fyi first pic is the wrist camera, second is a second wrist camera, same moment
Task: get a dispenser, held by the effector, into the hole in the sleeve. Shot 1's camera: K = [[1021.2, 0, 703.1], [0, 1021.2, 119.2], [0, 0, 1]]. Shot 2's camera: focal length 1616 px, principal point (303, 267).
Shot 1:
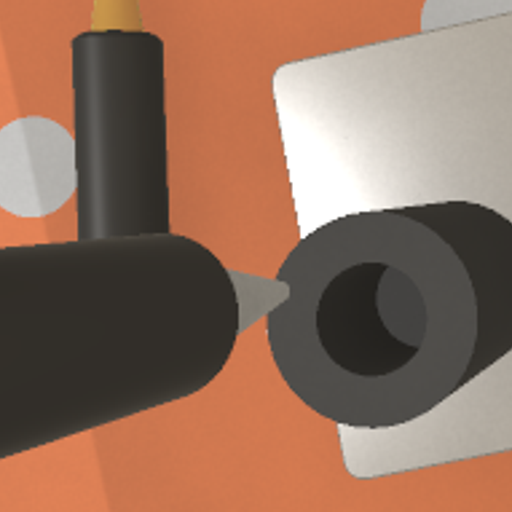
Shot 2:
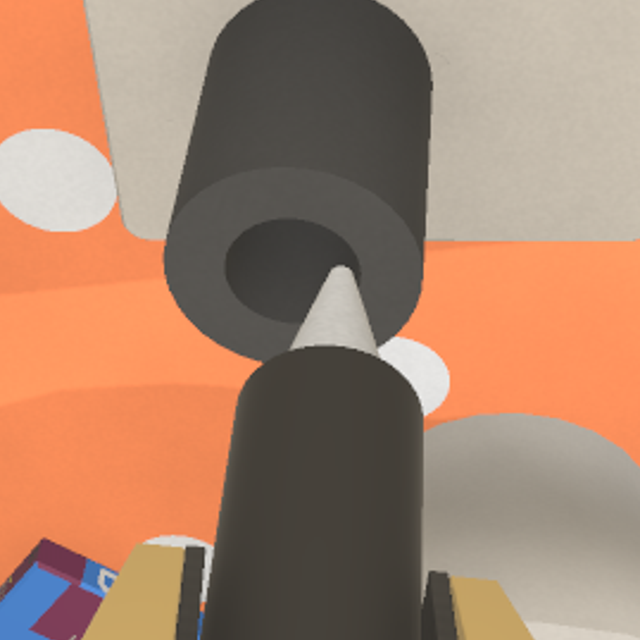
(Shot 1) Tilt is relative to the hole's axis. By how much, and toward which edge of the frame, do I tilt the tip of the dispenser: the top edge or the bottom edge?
2° toward the top edge
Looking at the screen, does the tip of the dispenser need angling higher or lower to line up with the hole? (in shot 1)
Higher
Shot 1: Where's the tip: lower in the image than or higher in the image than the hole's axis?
higher
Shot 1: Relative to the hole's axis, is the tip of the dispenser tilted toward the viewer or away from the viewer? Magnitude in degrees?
4° toward
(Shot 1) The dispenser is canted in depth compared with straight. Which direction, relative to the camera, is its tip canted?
Toward the camera
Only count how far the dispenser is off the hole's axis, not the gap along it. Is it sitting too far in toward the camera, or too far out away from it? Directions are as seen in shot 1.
Too far out away from it
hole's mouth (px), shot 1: (371, 319)
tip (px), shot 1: (281, 291)
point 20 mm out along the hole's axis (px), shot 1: (294, 350)
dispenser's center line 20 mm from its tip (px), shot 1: (162, 316)
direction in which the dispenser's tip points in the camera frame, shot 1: [0.14, 0.05, 0.99]
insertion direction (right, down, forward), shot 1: [0.06, 0.04, 1.00]
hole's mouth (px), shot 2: (292, 272)
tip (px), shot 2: (341, 275)
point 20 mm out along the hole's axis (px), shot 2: (271, 418)
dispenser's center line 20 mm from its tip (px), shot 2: (329, 419)
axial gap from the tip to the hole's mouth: 8 mm
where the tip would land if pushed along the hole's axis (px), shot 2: (347, 222)
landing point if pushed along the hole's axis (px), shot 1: (312, 283)
